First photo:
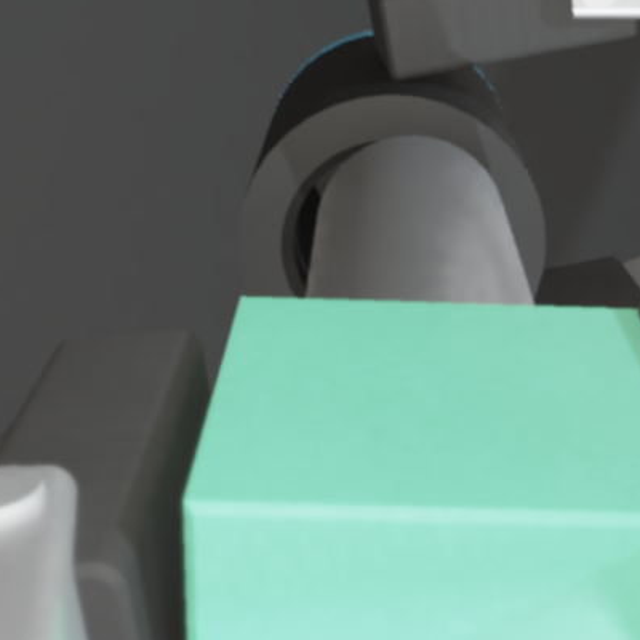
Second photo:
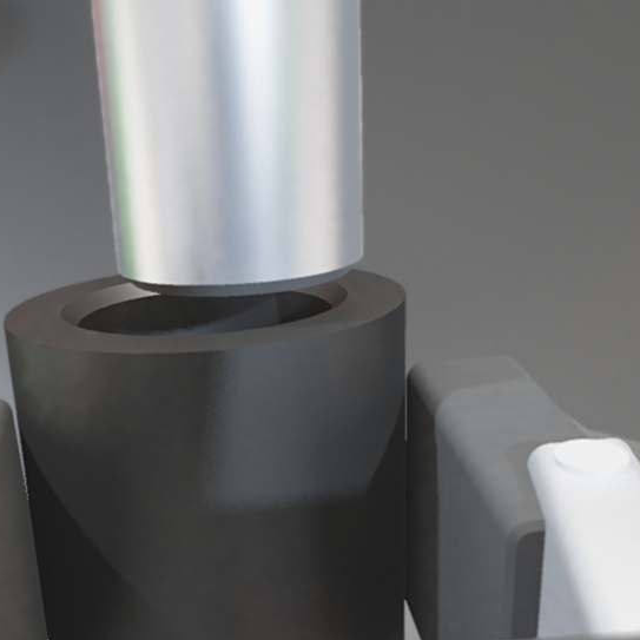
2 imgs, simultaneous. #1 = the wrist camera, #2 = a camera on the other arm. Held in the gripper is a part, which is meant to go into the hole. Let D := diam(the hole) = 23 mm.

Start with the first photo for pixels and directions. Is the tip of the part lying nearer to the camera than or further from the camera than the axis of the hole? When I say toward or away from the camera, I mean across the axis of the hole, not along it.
Nearer
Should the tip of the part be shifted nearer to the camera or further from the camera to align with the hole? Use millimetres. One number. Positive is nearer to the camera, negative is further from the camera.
-3.6
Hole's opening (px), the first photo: [391, 248]
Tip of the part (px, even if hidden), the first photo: [410, 224]
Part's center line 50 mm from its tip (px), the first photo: [426, 417]
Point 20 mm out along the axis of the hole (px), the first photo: [393, 310]
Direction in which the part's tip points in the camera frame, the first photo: [-0.02, -0.39, 0.92]
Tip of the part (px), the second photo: [240, 273]
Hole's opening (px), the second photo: [203, 299]
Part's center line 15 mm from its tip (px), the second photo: [229, 89]
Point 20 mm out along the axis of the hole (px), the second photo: [186, 62]
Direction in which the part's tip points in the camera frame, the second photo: [0.07, 0.94, 0.33]
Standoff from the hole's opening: 2.7 mm
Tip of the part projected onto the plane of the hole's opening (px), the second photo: [241, 303]
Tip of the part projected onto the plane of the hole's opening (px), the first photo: [410, 217]
